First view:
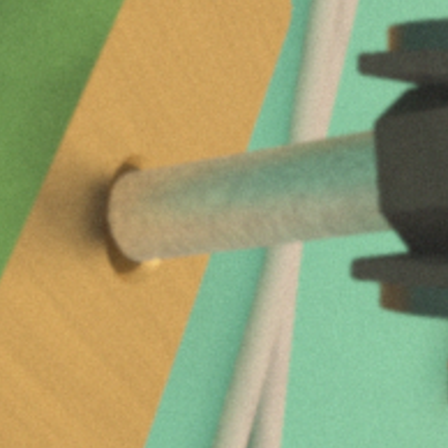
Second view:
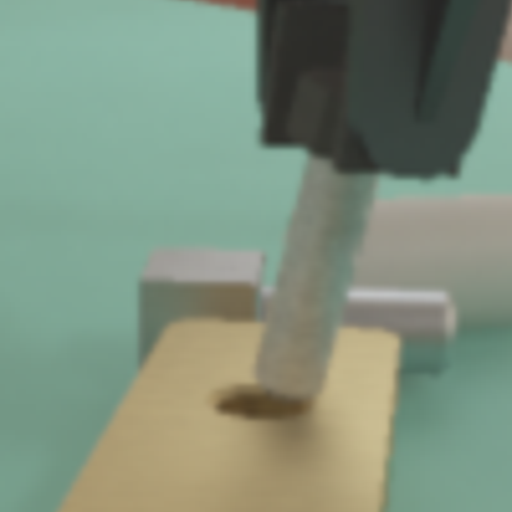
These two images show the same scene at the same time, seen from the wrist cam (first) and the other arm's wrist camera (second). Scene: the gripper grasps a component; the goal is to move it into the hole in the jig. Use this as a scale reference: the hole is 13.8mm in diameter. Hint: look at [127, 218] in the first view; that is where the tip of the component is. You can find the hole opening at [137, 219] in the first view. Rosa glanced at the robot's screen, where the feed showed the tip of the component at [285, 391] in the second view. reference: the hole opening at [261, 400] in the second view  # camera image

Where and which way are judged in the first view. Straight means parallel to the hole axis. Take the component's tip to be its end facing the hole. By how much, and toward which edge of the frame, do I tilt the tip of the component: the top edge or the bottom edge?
9° toward the top edge
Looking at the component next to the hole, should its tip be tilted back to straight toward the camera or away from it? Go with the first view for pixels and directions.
Its tip should be tilted back toward the camera.
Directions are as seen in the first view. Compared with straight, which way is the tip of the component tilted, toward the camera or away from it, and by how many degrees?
Away from the camera, 9°
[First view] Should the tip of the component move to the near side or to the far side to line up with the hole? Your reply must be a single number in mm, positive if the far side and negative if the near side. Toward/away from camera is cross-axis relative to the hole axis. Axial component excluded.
+4.0
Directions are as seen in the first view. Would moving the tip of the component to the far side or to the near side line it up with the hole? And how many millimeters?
4.0 mm to the far side
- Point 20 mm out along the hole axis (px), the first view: [285, 227]
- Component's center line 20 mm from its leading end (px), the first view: [266, 197]
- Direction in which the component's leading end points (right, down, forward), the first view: [-0.83, 0.12, 0.55]
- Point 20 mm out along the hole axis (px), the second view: [264, 269]
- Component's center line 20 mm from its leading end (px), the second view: [317, 267]
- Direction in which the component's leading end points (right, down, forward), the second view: [-0.28, 0.90, 0.32]
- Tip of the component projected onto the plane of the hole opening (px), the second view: [285, 397]
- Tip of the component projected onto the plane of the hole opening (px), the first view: [120, 218]
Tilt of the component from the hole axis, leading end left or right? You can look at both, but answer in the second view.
Left
